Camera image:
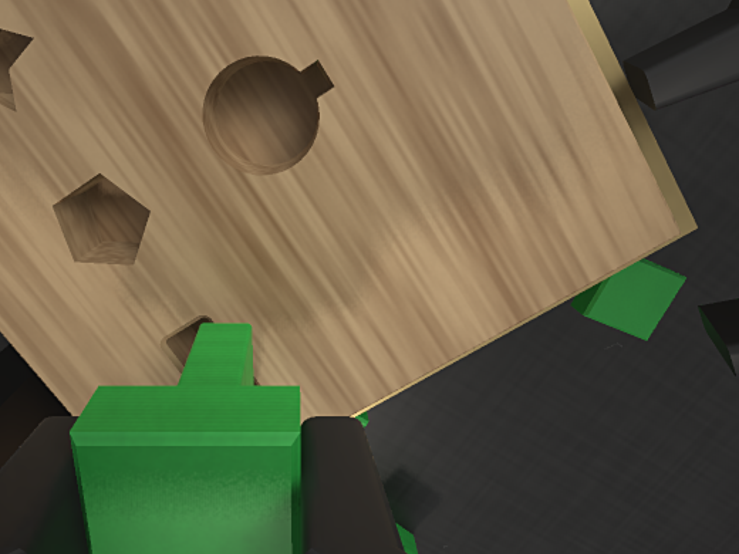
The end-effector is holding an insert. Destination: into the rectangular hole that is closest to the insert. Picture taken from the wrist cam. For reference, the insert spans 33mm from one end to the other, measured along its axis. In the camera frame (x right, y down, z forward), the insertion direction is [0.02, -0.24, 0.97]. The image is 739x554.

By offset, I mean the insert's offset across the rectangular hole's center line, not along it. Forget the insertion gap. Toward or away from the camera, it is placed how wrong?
Too much toward the camera
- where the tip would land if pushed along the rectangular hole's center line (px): [231, 355]
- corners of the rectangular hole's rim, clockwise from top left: [162, 343], [204, 317], [261, 394], [220, 417]
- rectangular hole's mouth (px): [212, 368]
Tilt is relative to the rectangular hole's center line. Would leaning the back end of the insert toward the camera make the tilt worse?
No
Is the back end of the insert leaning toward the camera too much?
No
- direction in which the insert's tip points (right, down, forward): [0.00, -0.29, 0.96]
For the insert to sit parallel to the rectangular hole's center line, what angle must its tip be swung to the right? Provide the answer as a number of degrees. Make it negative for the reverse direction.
2
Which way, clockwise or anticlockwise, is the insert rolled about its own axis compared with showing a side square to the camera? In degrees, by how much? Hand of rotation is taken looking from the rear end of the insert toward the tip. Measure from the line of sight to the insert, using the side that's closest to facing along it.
anticlockwise, 14°
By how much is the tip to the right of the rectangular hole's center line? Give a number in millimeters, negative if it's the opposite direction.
2.6
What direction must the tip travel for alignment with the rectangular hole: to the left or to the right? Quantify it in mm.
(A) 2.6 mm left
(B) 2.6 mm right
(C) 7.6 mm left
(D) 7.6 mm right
A
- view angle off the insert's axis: 34°
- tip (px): [228, 368]
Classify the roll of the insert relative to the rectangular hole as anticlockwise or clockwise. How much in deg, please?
clockwise, 33°
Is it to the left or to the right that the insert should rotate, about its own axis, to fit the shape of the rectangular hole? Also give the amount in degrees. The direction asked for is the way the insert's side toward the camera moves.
left, 33°
